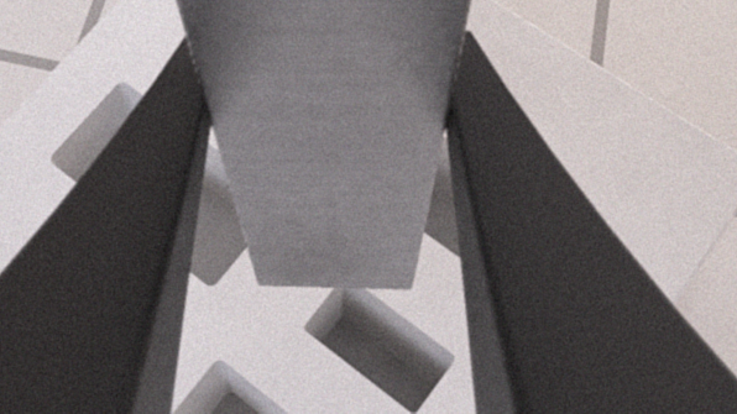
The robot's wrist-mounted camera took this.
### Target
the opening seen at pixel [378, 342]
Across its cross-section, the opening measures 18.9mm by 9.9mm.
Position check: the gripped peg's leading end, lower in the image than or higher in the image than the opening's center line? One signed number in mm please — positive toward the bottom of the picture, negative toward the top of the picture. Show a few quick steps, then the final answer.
Tip at (334, 248), opening at (378, 342)
Gap along the axis ≈ 24.2 mm
Pushed straight in, it lands at (332, 301)
Its miss has a component of 42.0 px toward the top of the picture
Scale that way ≈ 7.19 px/mm
Offset = 42.0 / 7.19 = 5.8 mm
=> -5.8
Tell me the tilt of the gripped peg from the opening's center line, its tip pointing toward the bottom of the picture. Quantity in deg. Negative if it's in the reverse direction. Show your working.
Tip at (334, 248)
50 mm back along its center line: (328, 80)
If it were straight, that would be at (342, 63)
The difference has a component of 15.5 px toward the bottom of the picture
At about 11.05 px/mm, that's 15.5 / 11.05 = 1.4 mm
Its rear end leans asin(1.4 / 50) = 2° that way, so its tip points toward the top of the picture
=> -2
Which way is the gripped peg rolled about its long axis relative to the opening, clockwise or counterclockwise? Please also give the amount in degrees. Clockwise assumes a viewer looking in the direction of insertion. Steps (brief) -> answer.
Across its tip, its midline runs from (258, 247) to (412, 250)
Matched to the opening, that would run from (274, 204) to (397, 295)
So it's rolled about 36° counterclockwise
=> 36° counterclockwise
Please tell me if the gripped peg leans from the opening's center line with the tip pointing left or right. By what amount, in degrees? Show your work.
Tip at (334, 248)
50 mm back along its center line: (328, 80)
If it were straight, that would be at (342, 63)
The difference has a component of 15.0 px left
At about 12.34 px/mm, that's 15.0 / 12.34 = 1.2 mm
Its rear end leans asin(1.2 / 50) = 1° that way, so its tip points right
=> 1° right
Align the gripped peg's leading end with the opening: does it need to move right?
yes
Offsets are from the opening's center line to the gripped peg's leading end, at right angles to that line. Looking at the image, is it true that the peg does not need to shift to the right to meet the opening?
No
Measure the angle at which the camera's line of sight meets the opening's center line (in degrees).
13
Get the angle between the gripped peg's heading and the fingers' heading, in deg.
56
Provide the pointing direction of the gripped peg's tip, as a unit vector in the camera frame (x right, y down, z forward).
[0.09, 0.40, 0.91]
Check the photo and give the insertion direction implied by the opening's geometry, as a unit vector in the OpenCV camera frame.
[0.07, 0.43, 0.90]
